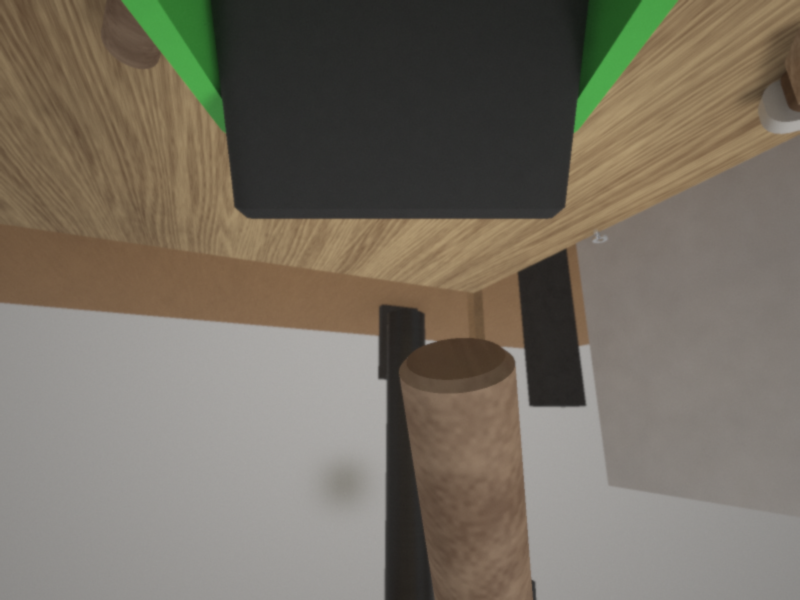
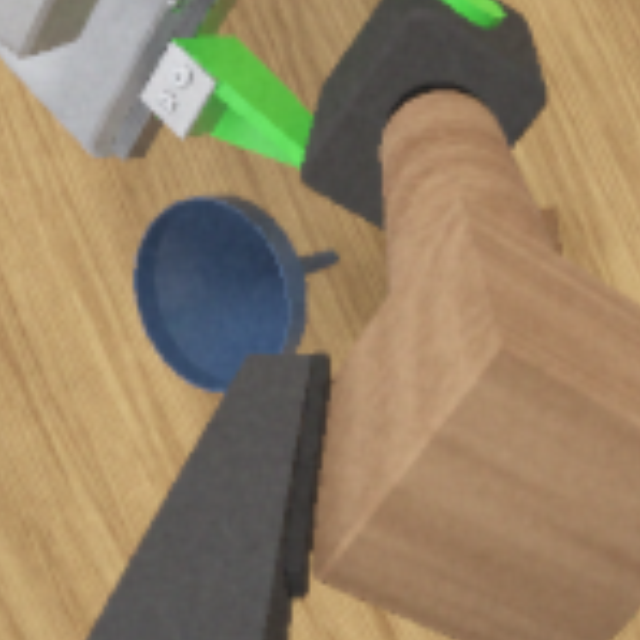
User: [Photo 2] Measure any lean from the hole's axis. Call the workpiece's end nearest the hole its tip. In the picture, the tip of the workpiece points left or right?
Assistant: left
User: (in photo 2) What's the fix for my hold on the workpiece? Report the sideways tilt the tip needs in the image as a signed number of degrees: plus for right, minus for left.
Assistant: 4°
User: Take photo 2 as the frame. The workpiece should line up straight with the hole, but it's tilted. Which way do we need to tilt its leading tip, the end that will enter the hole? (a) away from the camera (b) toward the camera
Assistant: b
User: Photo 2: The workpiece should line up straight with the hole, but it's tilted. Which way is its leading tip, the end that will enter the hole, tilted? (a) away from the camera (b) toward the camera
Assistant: a
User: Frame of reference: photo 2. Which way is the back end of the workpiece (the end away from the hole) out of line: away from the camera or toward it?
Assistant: Toward it
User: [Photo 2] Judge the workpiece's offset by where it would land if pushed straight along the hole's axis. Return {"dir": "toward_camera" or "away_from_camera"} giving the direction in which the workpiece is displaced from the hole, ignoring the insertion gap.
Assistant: {"dir": "toward_camera"}
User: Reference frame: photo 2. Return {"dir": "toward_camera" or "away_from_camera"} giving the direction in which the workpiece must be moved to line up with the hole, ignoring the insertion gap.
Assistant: {"dir": "away_from_camera"}
